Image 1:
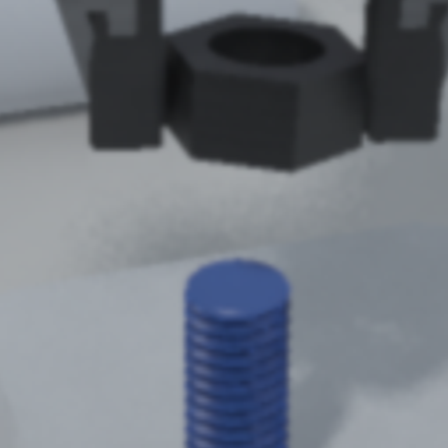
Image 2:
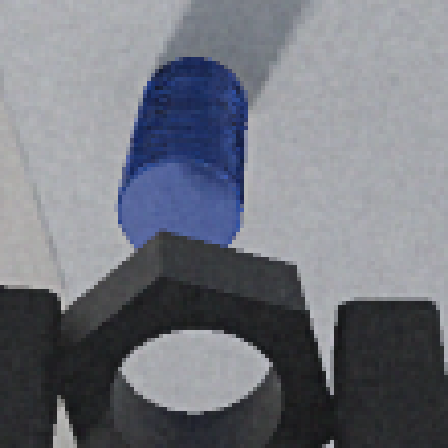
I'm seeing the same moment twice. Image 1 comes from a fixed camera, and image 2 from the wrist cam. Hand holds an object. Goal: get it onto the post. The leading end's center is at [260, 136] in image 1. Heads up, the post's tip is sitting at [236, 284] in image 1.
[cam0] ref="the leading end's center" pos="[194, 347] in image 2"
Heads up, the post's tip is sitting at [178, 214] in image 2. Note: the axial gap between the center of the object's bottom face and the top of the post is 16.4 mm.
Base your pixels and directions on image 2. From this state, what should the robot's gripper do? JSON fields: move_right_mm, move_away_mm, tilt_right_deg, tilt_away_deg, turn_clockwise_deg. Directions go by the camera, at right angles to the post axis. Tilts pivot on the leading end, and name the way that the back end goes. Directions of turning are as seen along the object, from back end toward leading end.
{"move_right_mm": -2.2, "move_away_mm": -1.9, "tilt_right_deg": -3, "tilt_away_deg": 7, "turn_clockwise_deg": 0}
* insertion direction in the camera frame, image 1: [-0.02, 0.92, 0.38]
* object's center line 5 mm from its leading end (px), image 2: [195, 378]
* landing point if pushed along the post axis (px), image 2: [205, 238]
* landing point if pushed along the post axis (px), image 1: [260, 295]
